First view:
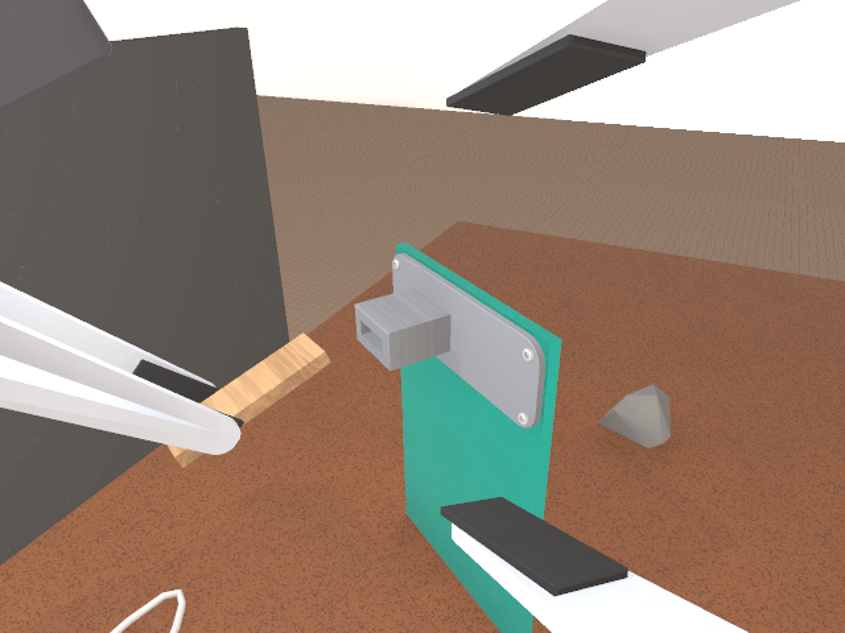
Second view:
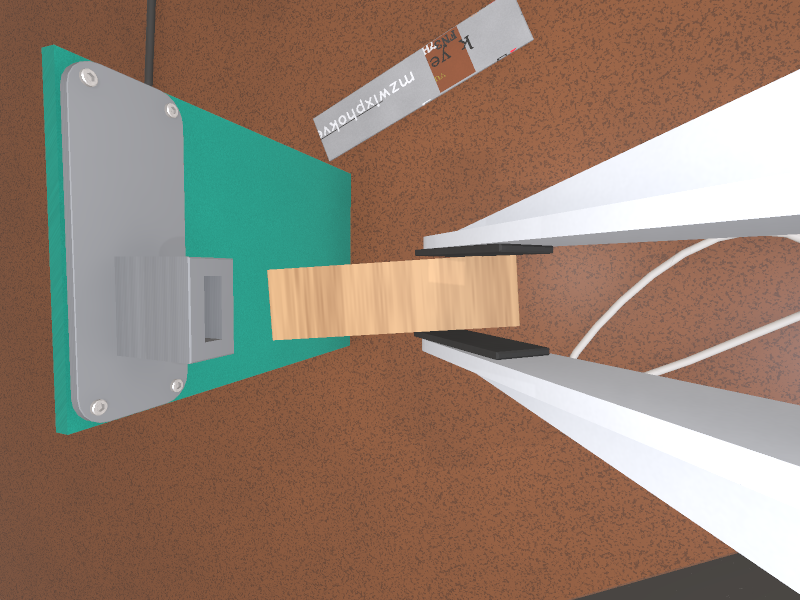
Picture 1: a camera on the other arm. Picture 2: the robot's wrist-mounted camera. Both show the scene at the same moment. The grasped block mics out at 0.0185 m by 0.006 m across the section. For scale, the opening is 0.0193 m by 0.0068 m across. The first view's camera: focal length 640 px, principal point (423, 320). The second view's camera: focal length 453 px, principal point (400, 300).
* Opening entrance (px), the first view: (371, 336)
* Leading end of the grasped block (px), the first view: (317, 347)
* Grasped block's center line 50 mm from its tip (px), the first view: (205, 425)
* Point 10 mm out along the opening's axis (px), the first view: (349, 343)
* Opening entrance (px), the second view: (213, 308)
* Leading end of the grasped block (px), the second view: (273, 304)
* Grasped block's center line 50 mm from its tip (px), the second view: (461, 292)
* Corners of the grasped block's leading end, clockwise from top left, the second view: (266, 269), (274, 270), (279, 337), (272, 340)
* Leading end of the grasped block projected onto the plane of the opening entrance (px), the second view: (201, 301)
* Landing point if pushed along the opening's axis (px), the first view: (373, 330)
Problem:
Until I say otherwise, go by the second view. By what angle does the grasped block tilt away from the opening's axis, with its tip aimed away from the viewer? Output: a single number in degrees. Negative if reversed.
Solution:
-18
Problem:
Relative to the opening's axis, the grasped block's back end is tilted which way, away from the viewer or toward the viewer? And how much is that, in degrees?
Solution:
Away, 18°
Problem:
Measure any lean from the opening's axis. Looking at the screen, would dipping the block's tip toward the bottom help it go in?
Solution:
No
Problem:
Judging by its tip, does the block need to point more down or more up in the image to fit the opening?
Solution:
up
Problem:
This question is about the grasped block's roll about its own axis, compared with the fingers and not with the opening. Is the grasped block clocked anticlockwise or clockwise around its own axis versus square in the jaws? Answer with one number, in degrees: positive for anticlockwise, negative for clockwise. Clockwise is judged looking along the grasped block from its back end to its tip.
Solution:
-1
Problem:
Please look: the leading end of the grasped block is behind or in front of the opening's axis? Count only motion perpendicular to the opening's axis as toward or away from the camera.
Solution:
In front
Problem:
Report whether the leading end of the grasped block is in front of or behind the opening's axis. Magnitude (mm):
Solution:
In front, 5 mm
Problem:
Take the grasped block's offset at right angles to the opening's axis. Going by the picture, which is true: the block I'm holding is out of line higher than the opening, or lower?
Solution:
higher
